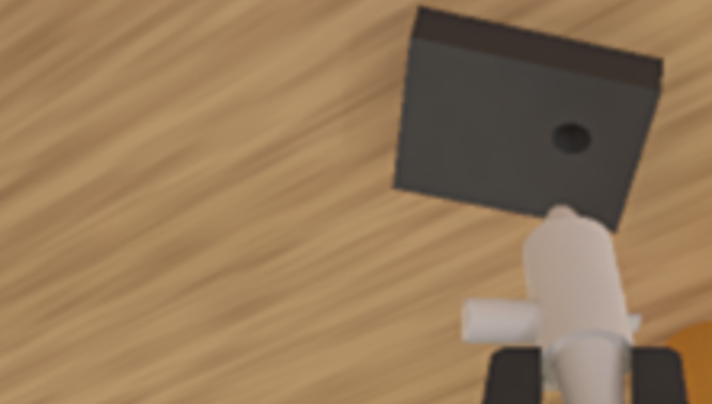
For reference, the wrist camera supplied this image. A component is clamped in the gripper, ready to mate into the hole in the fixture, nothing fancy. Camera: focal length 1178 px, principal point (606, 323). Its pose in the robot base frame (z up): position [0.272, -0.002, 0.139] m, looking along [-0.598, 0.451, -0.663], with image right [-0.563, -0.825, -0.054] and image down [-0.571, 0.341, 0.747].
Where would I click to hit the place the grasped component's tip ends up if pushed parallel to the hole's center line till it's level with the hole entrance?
(569, 139)

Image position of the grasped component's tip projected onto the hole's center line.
(562, 214)

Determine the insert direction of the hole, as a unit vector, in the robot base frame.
[0.00, 0.00, -1.00]

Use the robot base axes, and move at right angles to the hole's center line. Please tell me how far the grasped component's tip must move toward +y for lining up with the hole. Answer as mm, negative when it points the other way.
0

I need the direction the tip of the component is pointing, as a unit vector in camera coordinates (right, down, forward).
[-0.15, -0.75, 0.65]

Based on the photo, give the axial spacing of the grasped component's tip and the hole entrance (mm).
16 mm

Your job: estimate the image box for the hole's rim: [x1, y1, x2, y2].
[551, 123, 591, 154]

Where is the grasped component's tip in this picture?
(560, 215)

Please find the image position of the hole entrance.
(571, 138)

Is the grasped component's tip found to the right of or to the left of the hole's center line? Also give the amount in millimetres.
0 mm

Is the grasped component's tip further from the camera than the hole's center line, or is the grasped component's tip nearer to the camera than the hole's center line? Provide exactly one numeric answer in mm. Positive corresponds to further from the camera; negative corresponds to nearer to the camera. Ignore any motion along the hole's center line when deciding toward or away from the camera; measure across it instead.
0

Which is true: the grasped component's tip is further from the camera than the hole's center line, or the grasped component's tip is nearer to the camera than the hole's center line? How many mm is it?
0 mm

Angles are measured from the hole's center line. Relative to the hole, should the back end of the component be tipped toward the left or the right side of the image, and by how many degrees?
Toward the left side, 12 degrees

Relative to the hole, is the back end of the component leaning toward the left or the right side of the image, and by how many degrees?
Toward the right side, 12 degrees

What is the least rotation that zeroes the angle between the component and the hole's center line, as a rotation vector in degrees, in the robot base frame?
[-9, 7, 0]

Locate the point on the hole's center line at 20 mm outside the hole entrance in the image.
(560, 236)

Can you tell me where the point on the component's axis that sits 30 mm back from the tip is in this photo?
(592, 389)
